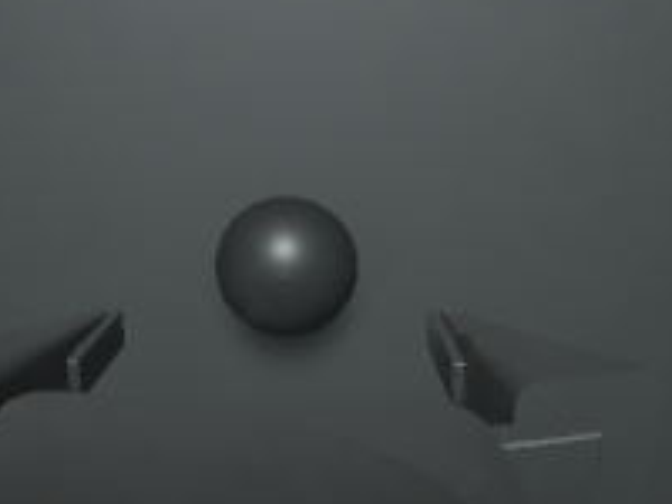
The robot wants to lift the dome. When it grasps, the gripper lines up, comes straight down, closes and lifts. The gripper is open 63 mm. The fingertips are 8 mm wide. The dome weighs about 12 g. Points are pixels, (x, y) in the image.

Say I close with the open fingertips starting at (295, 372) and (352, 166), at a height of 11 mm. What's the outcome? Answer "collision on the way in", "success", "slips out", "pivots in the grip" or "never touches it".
slips out
